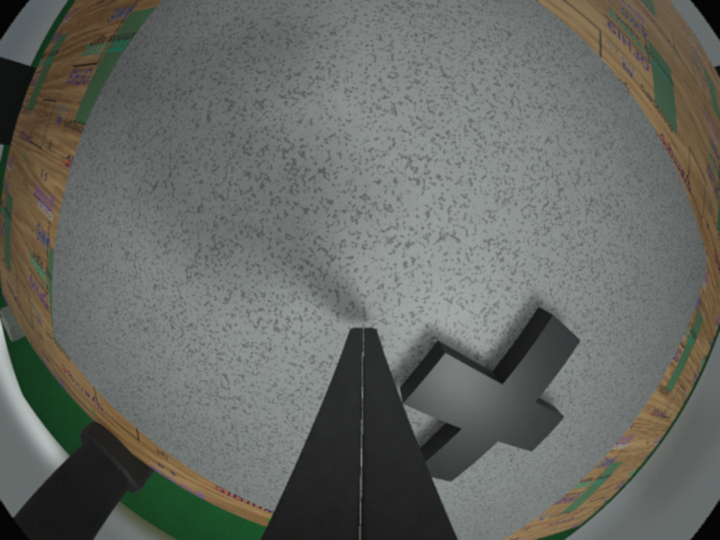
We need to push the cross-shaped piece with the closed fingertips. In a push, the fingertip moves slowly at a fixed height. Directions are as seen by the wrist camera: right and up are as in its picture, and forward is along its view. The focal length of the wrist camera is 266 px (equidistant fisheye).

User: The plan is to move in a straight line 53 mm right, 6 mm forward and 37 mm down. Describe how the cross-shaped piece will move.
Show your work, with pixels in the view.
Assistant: The push goes from (363, 330) to (471, 396).
In the view, it goes mostly right.
The center of mass is at (495, 408).
The push's line passes through the center of mass.
Pushing right, through the center of mass, slides it with almost no turn.
Answer: It slides along with almost no turn.

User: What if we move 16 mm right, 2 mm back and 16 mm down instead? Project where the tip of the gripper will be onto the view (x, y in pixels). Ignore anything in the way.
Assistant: (401, 368)

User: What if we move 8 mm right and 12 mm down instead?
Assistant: (383, 357)

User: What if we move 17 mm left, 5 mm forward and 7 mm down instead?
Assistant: (323, 342)
